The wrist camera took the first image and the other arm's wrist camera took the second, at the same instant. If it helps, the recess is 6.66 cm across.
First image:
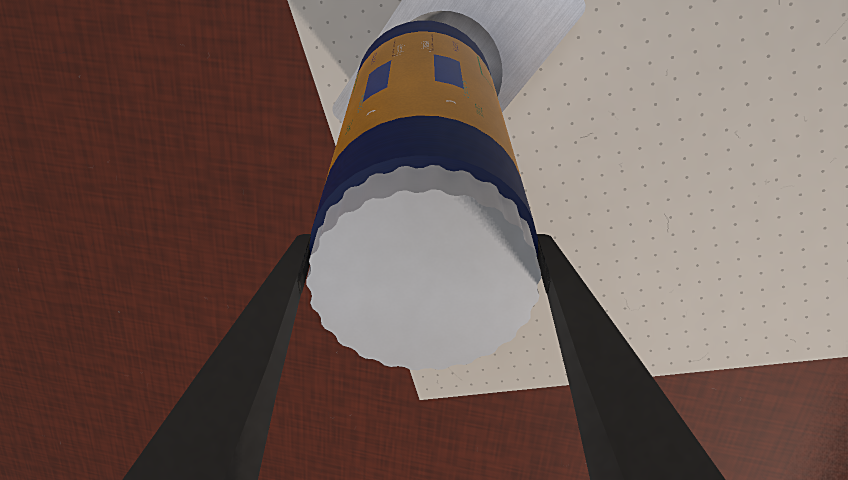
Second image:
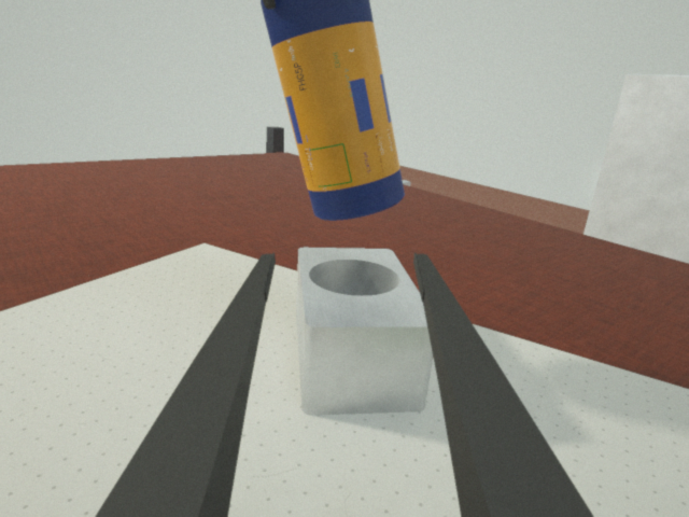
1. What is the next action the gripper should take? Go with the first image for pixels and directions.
Swing the grasped jar's rear end 11° left and 12° up in the image, pivoting on its leading end. Then slide it straight in.

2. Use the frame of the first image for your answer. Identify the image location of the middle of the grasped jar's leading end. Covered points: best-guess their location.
[423, 89]

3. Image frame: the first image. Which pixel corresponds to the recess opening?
[442, 74]

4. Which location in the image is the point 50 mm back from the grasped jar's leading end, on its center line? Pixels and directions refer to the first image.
[423, 133]

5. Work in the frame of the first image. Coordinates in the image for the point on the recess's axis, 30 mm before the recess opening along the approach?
[432, 81]

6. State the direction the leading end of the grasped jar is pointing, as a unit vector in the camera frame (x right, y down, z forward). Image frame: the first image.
[0.00, -0.57, 0.82]

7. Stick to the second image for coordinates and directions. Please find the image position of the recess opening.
[354, 275]

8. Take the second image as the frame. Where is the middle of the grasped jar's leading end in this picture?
[359, 205]

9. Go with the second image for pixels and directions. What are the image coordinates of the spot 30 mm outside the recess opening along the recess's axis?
[357, 237]

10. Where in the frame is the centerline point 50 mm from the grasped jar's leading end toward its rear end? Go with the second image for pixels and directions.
[343, 132]

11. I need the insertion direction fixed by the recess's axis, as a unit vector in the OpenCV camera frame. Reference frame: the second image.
[-0.07, 0.93, 0.36]

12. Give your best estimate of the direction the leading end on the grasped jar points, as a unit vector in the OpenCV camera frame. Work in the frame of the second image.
[0.22, 0.92, 0.34]

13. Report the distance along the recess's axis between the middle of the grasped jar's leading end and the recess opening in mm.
53 mm

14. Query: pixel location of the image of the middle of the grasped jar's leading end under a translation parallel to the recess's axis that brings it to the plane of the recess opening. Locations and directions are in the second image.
[353, 275]

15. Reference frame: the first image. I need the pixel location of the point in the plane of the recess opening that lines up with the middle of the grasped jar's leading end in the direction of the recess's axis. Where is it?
[442, 75]
